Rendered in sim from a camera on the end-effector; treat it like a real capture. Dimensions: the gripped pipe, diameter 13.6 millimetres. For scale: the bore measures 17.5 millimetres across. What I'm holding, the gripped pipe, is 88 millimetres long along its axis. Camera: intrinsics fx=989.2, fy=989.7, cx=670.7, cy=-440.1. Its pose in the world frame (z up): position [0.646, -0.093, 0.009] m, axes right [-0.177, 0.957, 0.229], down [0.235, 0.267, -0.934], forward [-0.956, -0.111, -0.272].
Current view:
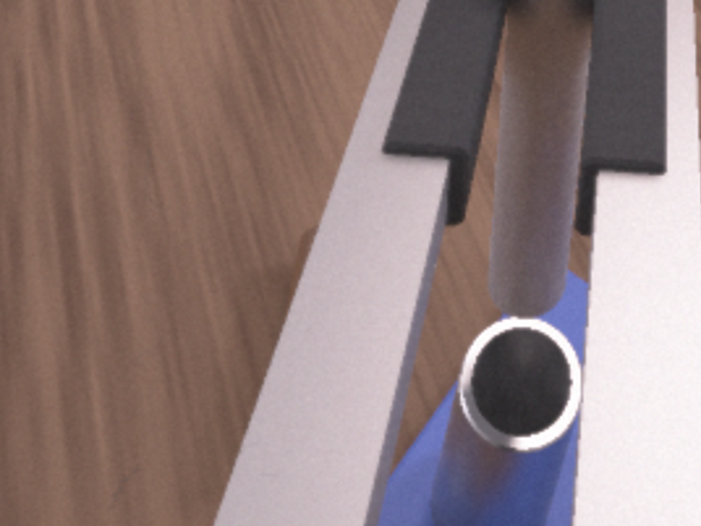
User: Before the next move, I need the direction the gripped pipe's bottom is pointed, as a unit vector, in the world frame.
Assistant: [-0.04, 0.12, -0.99]
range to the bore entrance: 22.2 cm
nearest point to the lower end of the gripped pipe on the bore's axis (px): [538, 317]
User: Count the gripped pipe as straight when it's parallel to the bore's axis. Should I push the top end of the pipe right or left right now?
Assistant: Right
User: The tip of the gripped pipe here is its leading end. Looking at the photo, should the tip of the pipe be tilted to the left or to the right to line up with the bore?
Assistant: To the left.
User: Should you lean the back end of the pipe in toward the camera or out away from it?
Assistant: away
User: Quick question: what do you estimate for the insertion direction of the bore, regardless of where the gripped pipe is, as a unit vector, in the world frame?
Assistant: [0.00, 0.00, -1.00]
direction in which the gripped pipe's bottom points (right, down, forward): [-0.11, 0.95, 0.29]
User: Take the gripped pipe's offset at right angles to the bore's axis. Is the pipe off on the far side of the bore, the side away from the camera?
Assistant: Yes
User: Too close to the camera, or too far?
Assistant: Too far.
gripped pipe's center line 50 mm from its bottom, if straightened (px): [586, 48]
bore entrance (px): [522, 379]
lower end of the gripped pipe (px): [527, 279]
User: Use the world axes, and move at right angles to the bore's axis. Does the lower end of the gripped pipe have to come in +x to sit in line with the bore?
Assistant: yes
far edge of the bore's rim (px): [535, 328]
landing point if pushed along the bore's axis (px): [511, 339]
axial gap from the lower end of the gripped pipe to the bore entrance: 14.6 mm
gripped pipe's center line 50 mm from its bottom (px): [548, 47]
